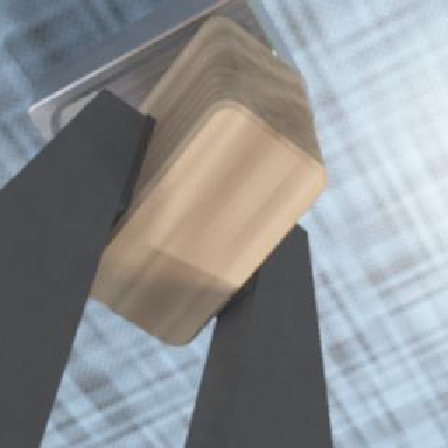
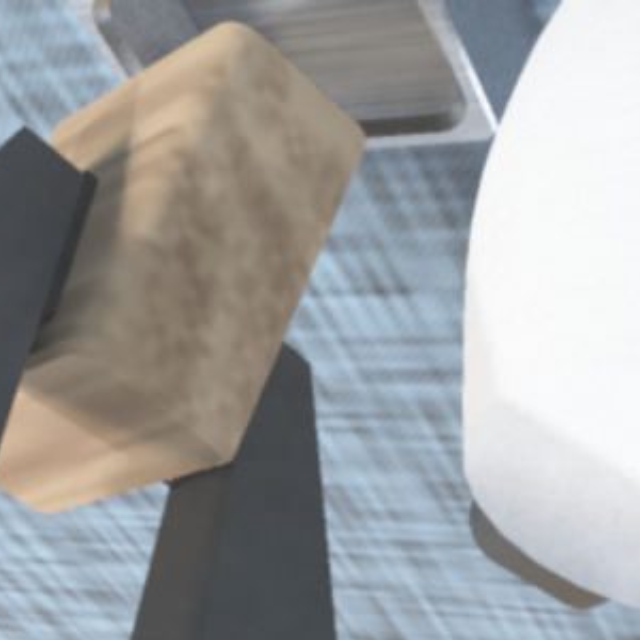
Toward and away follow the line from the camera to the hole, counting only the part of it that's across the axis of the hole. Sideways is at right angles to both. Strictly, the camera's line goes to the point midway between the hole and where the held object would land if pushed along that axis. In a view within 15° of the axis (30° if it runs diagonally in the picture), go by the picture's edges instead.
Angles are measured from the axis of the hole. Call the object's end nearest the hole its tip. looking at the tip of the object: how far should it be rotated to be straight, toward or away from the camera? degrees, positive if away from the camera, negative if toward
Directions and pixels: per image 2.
+3°
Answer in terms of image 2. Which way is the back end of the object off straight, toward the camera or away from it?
Away from the camera, by 3°.
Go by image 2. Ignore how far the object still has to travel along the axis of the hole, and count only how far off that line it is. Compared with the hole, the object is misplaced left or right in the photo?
Left
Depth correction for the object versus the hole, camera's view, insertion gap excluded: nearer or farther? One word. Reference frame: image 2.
nearer
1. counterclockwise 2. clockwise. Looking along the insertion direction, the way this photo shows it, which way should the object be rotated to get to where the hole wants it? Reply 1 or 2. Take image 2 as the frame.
2
